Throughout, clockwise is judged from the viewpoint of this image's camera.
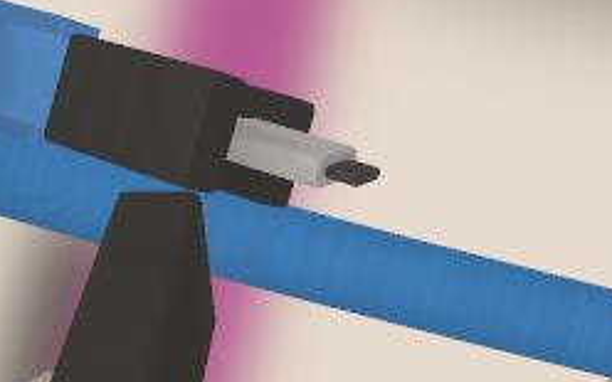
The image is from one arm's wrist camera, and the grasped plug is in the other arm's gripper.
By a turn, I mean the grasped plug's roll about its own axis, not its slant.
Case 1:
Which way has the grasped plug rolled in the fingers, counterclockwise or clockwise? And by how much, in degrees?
20° counterclockwise

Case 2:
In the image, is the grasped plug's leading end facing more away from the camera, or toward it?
toward
